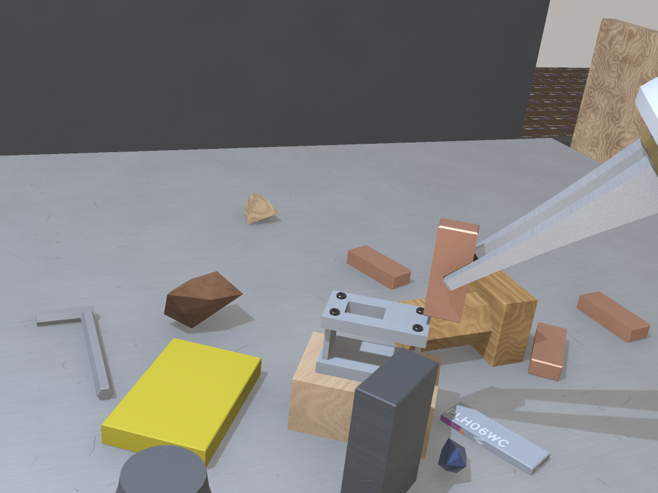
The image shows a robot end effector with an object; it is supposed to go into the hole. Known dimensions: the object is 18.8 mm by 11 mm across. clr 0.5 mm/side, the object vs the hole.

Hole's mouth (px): (365, 310)
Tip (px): (442, 314)
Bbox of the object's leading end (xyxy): [424, 306, 460, 322]
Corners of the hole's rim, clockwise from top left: (348, 301), (386, 308), (382, 319), (344, 312)
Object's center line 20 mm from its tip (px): (449, 279)
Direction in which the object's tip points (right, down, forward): [-0.09, 0.89, 0.44]
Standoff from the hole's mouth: 5.6 mm
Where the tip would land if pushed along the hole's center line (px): (440, 324)
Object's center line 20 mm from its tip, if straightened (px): (449, 279)

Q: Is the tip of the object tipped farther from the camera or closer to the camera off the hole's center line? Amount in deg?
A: 1° farther

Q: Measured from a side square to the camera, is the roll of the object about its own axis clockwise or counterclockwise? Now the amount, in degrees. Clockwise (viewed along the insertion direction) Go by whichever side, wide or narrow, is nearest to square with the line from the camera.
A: 1° clockwise
